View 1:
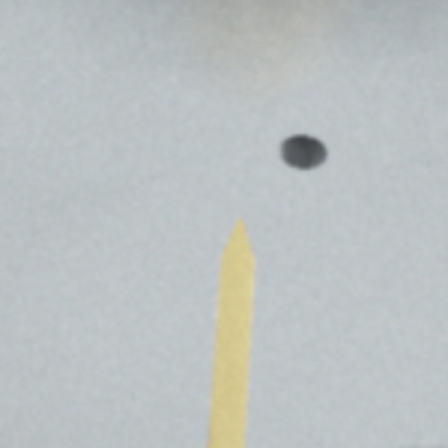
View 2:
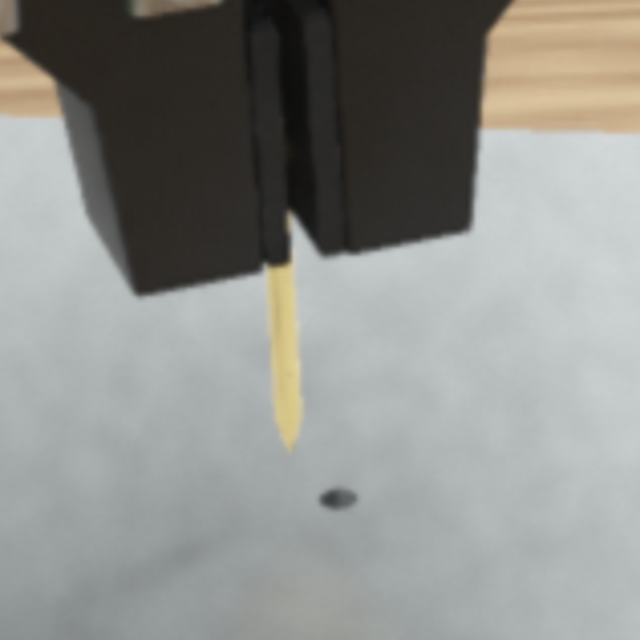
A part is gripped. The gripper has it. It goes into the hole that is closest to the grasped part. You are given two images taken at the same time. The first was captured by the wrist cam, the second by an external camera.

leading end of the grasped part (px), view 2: (290, 450)
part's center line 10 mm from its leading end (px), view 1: (230, 365)
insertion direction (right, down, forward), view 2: [0.00, 0.87, 0.50]
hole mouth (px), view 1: (303, 152)
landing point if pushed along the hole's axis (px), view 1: (244, 153)
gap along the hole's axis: 5.0 mm
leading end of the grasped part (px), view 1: (239, 219)
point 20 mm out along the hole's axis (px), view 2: (323, 267)
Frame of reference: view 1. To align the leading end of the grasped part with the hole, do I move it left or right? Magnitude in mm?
3.3 mm right
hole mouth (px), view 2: (338, 499)
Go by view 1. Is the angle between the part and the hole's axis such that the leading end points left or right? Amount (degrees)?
0°
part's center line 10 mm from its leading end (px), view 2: (283, 337)
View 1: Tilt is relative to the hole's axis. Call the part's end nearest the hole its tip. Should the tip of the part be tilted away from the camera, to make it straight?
Yes
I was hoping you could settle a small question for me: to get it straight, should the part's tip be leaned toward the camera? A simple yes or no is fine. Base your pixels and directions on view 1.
No
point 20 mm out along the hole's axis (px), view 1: (289, 436)
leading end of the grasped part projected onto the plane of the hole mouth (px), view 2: (294, 507)
